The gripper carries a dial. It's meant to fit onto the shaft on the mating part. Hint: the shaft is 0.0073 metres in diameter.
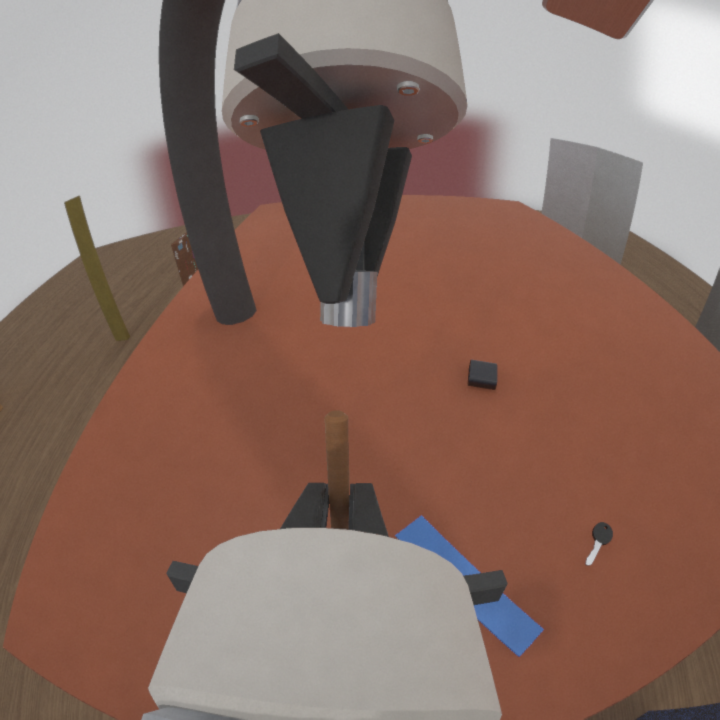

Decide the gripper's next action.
Move the dial 3.8 mm to the left and 0.8 mm nearer to the camera. Then slide it straight on.
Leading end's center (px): [347, 321]
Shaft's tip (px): [336, 413]
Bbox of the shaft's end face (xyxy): [328, 410, 344, 417]
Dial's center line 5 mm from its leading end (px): [348, 304]
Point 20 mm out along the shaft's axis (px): [334, 350]
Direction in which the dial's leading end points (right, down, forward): [-0.03, 0.96, 0.29]
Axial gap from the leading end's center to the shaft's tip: 28.2 mm
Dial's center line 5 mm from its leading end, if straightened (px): [347, 303]
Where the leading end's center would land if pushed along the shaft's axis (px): [348, 412]
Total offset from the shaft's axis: 3.9 mm
